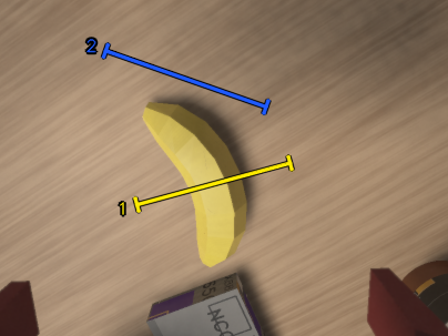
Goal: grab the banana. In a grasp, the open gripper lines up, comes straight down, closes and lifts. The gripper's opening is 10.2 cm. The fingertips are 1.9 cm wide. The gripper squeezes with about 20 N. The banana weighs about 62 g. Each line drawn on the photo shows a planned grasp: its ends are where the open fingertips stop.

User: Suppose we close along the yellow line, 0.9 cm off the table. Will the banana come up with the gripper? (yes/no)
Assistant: yes
